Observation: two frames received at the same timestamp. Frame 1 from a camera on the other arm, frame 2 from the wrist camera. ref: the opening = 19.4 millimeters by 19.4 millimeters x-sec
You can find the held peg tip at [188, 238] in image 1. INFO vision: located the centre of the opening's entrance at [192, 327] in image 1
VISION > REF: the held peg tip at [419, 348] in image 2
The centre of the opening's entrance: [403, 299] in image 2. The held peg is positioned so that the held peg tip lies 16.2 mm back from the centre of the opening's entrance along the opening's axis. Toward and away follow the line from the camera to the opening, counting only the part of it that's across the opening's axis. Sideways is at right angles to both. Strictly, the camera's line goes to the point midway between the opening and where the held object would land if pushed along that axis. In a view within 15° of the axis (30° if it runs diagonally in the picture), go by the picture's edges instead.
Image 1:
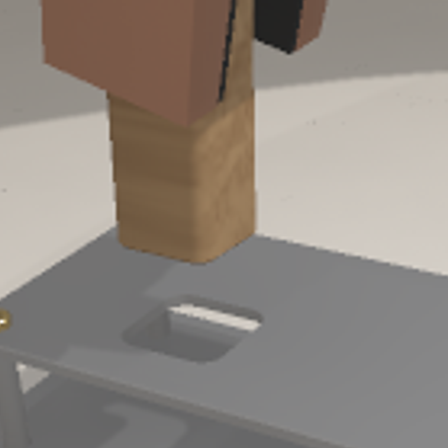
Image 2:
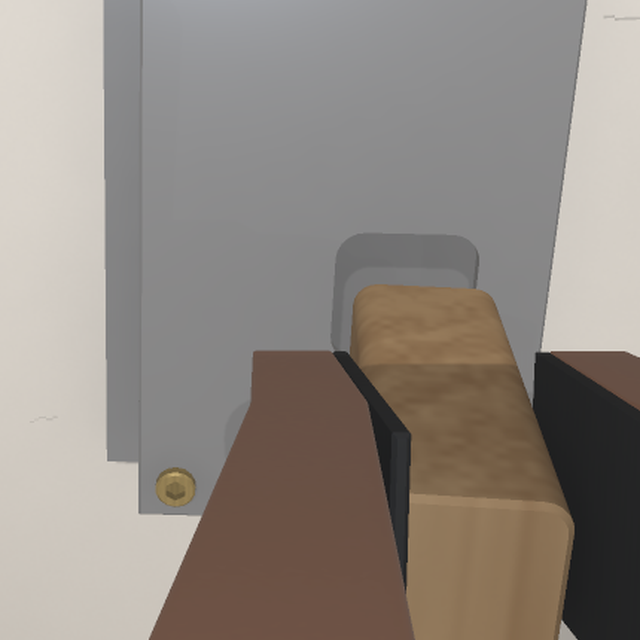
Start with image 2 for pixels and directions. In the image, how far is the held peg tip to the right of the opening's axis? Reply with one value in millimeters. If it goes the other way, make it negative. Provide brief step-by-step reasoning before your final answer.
Tip at [419, 348], opening at [403, 299]
Gap along the axis ≈ 16.2 mm
Pushed straight in, it lands at [402, 296]
Its miss has a component of 0.2 px to the left
Scale that way ≈ 7.4 px/mm
Offset = 0.2 / 7.4 = 0.0 mm
Final answer: 0.0
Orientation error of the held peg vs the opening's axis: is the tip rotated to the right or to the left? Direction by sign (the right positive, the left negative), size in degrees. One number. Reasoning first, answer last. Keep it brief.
Tip at [419, 348]
30 mm back along its center line: [445, 474]
If it were straight, that would be at [462, 476]
The difference has a component of 15.4 px to the left
At about 9.83 px/mm, that's 15.4 / 9.83 = 1.6 mm
Its tail end leans asin(1.6 / 30) = 3° that way, so its tip points to the right
Final answer: 3
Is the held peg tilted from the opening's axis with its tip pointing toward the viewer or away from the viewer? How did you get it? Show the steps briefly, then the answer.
Tip at [419, 348]
30 mm back along its center line: [445, 474]
If it were straight, that would be at [462, 476]
The difference has a component of 6.6 px toward the viewer
At about 8.36 px/mm, that's 6.6 / 8.36 = 0.8 mm
Its tail end leans asin(0.8 / 30) = 2° that way, so its tip points away from the viewer
Final answer: Away
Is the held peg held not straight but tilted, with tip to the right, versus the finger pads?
Yes
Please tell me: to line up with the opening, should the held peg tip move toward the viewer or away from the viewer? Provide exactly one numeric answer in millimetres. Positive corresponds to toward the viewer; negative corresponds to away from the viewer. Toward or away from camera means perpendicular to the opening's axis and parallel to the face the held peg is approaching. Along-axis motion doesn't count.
-0.5
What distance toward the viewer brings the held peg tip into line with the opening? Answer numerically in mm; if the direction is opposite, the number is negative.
-0.5
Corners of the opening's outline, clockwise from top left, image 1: [111, 340], [176, 291], [272, 314], [210, 367]
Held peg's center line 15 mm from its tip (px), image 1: [183, 147]
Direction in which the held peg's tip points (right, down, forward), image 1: [-0.02, 0.85, 0.53]
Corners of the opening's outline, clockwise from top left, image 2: [337, 232], [482, 235], [468, 365], [328, 361]
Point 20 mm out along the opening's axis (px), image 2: [425, 365]
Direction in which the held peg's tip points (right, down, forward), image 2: [0.10, -0.36, 0.93]
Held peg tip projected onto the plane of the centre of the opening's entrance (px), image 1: [195, 327]
